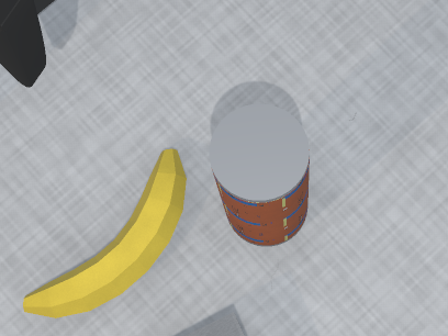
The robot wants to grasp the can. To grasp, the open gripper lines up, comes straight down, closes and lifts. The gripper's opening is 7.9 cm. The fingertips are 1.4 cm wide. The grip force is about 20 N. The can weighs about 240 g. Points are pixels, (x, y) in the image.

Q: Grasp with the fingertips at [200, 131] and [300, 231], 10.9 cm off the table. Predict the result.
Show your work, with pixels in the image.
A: Way in: clear.
The fingers overlap it by 2.5 cm from their tips.
Width at the pads: 5.1 cm
Once gripped, the pads press on it about 10° from head-on.
Weight: about 240 g
Center of mass: [263, 181], 1.1 cm horizontally from the middle of where it's gripped
The pads can hold that.
Answer: It's held firmly, and lifts cleanly.
